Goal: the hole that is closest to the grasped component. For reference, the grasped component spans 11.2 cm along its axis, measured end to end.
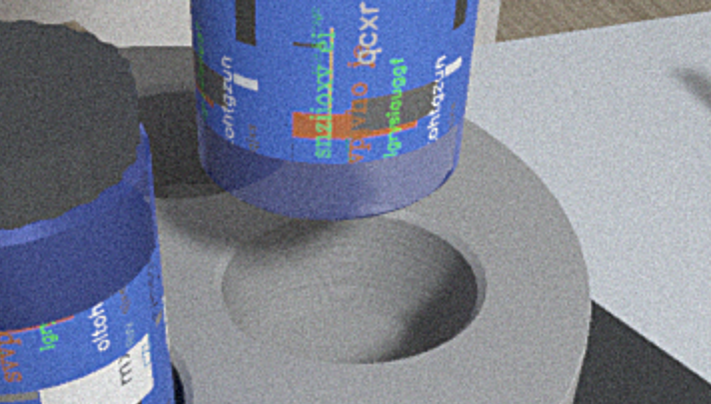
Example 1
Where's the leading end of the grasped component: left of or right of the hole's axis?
Left
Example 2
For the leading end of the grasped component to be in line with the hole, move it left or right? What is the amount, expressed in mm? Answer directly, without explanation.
6 mm right
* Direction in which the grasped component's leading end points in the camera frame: [0.02, 0.70, 0.72]
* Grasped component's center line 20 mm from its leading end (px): [331, 71]
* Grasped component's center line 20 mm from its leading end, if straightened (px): [331, 71]
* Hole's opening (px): [349, 276]
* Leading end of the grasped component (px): [328, 153]
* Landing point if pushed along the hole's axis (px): [324, 276]
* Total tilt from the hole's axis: 0°
